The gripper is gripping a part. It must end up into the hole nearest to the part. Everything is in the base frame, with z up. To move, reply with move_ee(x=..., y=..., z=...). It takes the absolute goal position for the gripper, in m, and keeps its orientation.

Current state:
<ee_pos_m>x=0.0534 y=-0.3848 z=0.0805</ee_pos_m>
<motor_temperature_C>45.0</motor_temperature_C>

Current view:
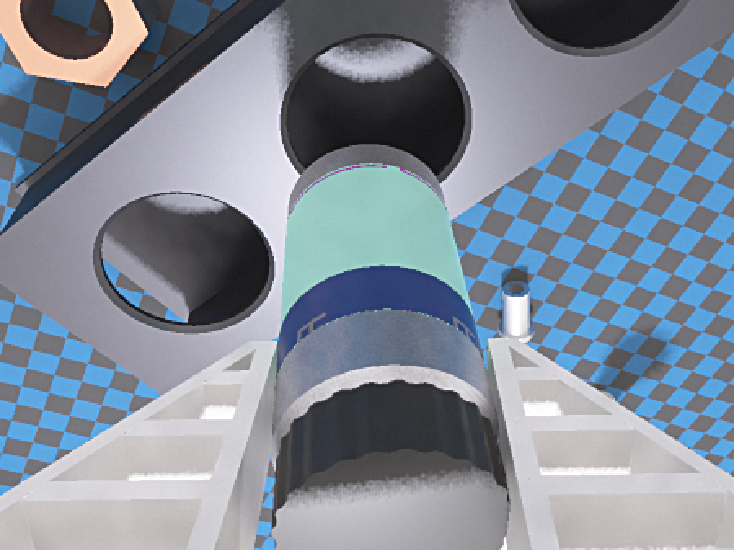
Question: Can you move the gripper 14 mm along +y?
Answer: move_ee(x=0.0534, y=-0.3708, z=0.0805)

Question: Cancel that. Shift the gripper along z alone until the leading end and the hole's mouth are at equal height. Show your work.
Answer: Now at x=0.0534 y=-0.3848 z=0.0805
Move by x=0.0000 y=0.0000 z=-0.0184
x: 0.0534 + 0.0000 = 0.0534
y: -0.3848 + 0.0000 = -0.3848
z: 0.0805 - 0.0184 = 0.0621
Answer: move_ee(x=0.0534, y=-0.3848, z=0.0621)

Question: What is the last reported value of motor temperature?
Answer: 45.0 C
